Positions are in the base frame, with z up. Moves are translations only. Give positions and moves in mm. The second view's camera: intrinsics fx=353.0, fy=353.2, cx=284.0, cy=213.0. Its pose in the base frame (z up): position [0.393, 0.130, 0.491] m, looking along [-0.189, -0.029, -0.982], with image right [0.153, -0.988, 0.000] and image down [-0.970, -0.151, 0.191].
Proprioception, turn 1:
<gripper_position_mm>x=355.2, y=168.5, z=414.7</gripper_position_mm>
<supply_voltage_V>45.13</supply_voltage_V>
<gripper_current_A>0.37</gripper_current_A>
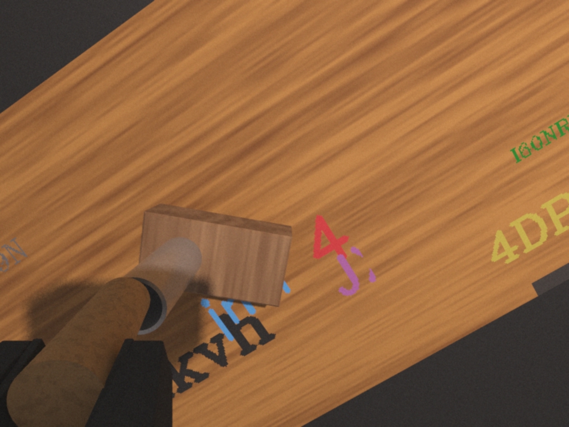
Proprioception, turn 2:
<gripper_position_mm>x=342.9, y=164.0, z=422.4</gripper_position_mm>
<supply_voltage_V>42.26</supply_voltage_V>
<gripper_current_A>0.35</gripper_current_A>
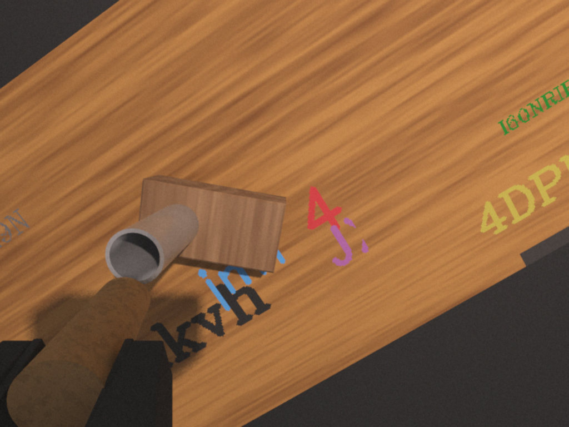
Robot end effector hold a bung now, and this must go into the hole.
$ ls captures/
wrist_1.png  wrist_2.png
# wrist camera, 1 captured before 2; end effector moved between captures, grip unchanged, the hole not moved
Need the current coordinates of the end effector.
x=342.9, y=164.0, z=422.4
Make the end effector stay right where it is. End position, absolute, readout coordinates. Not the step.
x=342.9, y=164.0, z=422.4
